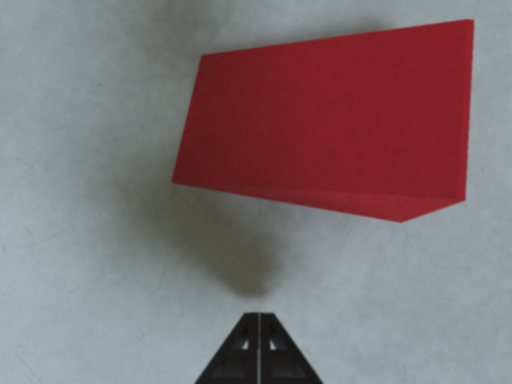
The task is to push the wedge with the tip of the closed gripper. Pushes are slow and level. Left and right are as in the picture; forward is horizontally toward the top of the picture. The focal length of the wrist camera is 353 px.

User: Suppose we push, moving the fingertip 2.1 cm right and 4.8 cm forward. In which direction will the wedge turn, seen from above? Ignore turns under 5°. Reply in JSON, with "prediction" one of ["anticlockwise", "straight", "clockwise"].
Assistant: {"prediction": "straight"}

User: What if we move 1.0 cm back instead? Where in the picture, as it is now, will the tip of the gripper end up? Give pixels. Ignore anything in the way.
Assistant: (259, 354)

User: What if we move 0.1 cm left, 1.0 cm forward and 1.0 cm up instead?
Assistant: (256, 287)
